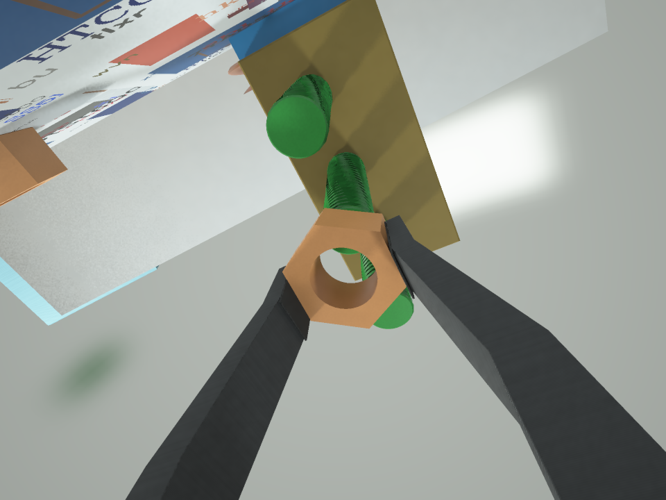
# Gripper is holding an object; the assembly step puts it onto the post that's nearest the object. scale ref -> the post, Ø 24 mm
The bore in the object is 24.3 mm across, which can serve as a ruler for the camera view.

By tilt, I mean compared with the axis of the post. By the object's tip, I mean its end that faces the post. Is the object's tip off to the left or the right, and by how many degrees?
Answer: The right, 7°

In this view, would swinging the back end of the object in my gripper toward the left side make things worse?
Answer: Yes

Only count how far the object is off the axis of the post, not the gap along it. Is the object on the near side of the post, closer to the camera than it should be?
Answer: No

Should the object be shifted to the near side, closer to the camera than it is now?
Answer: Yes

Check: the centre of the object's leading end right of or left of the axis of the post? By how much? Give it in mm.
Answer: 0.3 mm left

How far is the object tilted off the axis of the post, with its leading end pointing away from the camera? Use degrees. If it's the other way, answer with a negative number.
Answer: +7

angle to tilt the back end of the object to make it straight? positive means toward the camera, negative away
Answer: -7°

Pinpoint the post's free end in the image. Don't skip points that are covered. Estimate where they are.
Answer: (349, 231)

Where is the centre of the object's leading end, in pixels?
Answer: (349, 256)

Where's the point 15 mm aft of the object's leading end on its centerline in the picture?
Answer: (345, 272)

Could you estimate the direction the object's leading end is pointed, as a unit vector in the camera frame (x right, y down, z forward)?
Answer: [0.14, -0.39, 0.91]

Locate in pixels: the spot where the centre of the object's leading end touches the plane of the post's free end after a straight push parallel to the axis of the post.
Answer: (348, 241)

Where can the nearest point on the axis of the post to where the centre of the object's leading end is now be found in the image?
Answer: (349, 246)
